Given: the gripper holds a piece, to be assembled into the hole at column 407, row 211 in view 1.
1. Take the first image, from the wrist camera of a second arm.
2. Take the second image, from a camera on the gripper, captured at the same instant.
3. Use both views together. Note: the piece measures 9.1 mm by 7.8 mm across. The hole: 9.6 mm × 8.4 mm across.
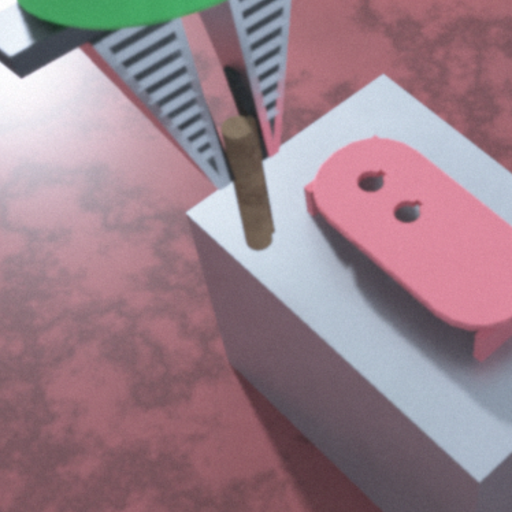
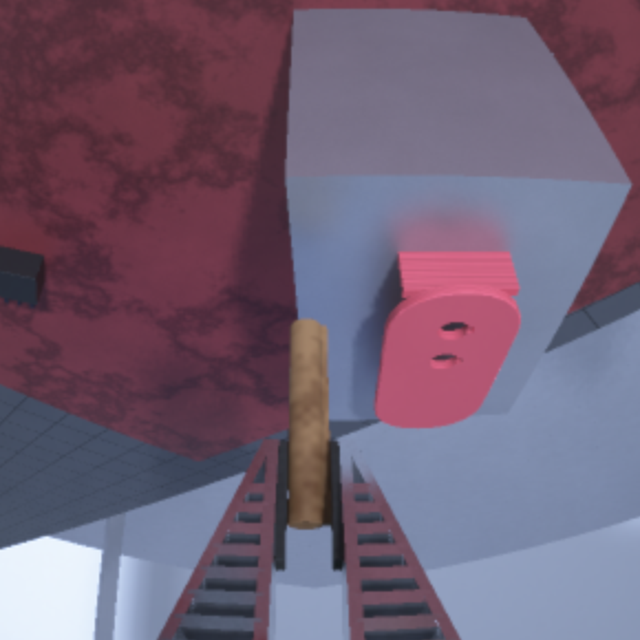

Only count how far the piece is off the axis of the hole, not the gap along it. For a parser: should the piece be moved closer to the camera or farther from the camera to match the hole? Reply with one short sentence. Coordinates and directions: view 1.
It should be moved farther from the camera.
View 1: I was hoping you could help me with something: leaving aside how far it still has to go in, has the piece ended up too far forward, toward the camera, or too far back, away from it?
forward
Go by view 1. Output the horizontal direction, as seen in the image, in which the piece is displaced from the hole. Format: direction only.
left
